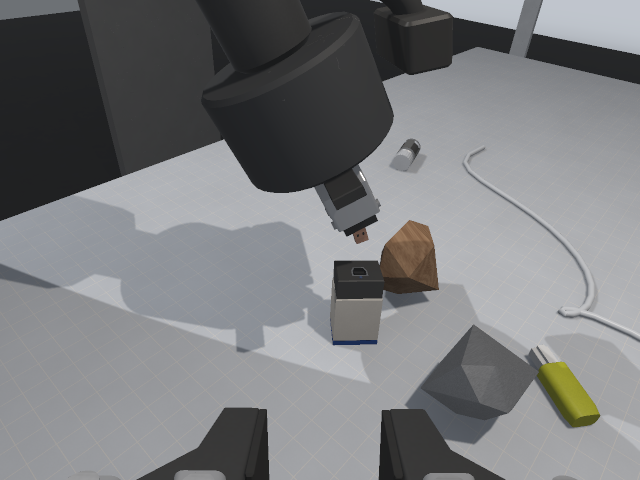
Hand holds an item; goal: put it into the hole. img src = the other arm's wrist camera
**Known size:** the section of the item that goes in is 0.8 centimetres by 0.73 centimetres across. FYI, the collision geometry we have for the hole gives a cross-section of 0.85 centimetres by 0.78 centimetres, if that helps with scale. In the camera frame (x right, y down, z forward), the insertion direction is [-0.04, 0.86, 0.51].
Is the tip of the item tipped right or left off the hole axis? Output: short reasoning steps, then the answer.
Tip at (361, 239)
10 mm back along its center line: (357, 226)
If it were straight, that would be at (362, 225)
The difference has a component of 5.3 px left
At about 1.64 px/mm, that's 5.3 / 1.64 = 3.2 mm
Its back end leans asin(3.2 / 10) = 19° that way, so its tip points right
Answer: right
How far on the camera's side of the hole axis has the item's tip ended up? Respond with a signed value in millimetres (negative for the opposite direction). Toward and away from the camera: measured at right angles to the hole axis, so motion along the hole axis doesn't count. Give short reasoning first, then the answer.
Tip at (361, 239), hole at (359, 271)
Gap along the axis ≈ 21.3 mm
Pushed straight in, it lands at (358, 268)
Its miss has a component of 3.3 px away from the camera
Scale that way ≈ 0.87 px/mm
Offset = 3.3 / 0.87 = 3.8 mm
Answer: -3.8
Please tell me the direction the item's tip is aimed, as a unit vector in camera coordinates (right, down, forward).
[0.29, 0.83, 0.48]
